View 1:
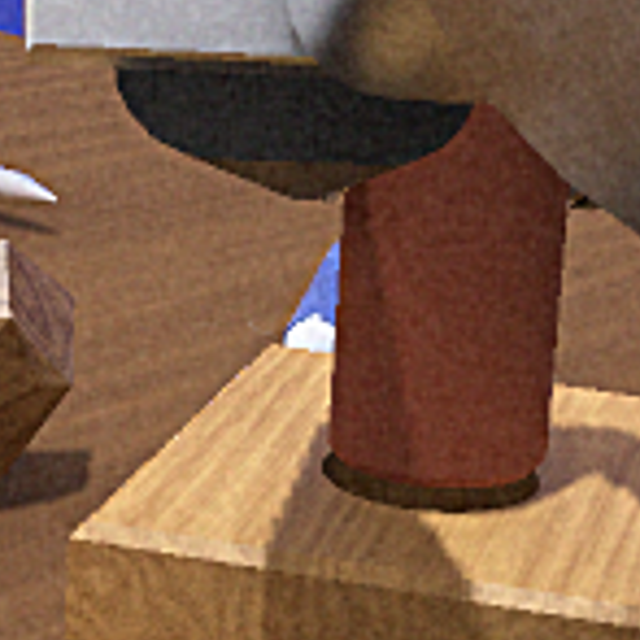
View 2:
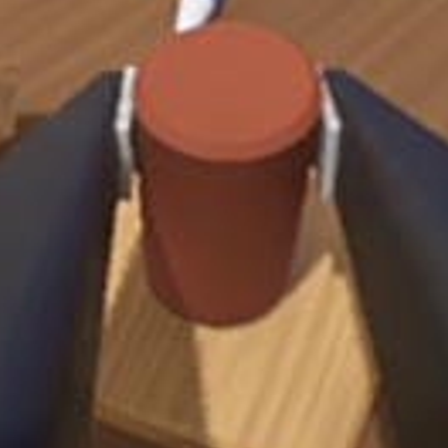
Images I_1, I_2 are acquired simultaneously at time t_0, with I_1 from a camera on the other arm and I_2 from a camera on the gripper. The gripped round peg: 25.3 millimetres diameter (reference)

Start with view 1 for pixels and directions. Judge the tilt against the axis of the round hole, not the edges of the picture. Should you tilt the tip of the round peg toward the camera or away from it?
away
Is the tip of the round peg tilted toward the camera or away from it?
toward
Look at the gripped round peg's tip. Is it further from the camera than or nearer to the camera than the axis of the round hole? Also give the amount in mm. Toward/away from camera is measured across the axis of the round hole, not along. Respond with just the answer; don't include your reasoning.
Nearer, 2 mm
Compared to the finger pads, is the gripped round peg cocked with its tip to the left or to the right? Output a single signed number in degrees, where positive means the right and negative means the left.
0
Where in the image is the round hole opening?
(430, 473)
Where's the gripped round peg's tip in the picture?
(436, 459)
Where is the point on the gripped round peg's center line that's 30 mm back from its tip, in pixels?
(455, 203)
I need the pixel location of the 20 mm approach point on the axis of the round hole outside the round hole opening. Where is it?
(445, 308)
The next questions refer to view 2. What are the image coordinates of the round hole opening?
(216, 262)
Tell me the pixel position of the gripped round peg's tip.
(217, 265)
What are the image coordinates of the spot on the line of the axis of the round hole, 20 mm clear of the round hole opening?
(220, 205)
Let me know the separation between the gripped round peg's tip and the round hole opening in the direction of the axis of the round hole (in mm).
2 mm
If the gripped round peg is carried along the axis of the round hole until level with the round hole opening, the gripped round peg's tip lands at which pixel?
(217, 270)
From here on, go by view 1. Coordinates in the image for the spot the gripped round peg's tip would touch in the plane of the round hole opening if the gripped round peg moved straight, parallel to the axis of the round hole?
(434, 478)
